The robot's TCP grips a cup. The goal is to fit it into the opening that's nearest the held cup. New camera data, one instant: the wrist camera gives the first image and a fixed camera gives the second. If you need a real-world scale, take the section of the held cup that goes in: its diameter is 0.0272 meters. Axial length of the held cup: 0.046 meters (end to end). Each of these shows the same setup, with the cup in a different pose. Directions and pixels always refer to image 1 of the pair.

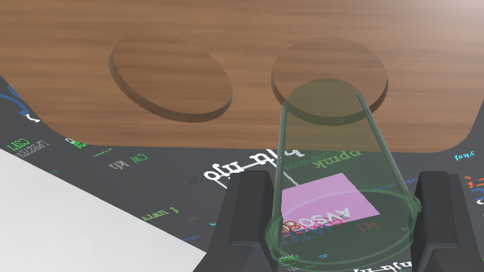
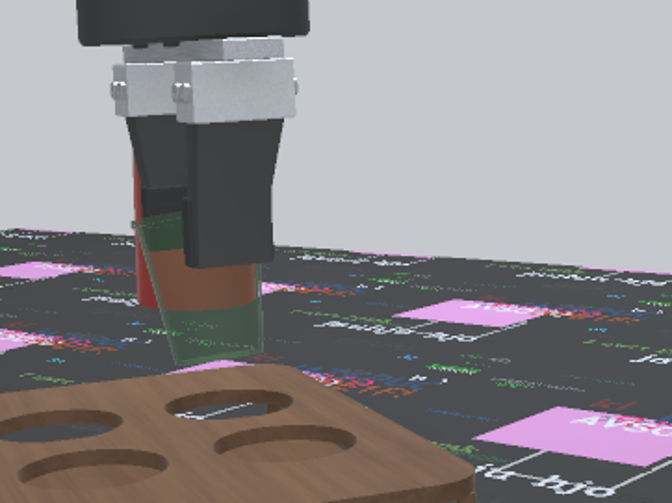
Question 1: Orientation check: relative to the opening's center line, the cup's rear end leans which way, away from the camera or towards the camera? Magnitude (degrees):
4° towards
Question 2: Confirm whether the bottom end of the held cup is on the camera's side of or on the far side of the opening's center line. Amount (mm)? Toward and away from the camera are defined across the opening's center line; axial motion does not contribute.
2.5 mm to the camera's side
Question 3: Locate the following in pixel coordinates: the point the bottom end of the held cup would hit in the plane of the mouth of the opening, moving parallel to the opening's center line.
(326, 80)

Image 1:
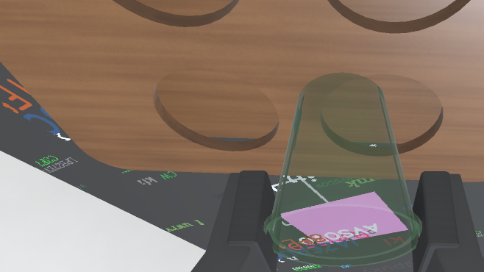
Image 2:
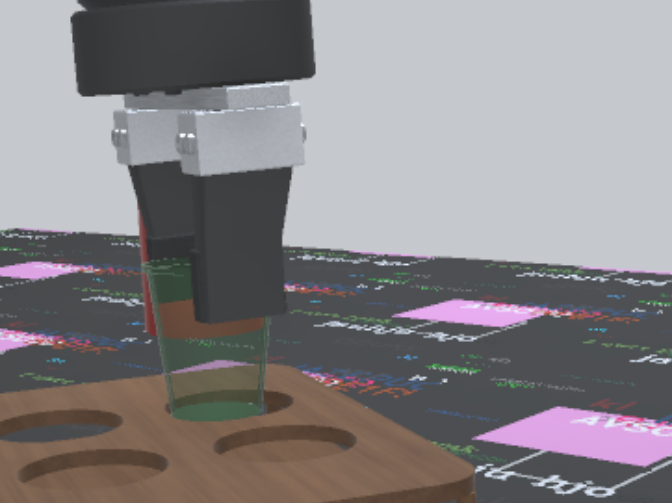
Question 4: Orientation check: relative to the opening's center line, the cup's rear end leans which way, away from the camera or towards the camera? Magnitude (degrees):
1° away
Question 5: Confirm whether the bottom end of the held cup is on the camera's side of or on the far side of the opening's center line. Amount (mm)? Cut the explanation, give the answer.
8.1 mm to the camera's side
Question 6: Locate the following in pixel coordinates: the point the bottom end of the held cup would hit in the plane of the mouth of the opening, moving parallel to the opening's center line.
(341, 103)
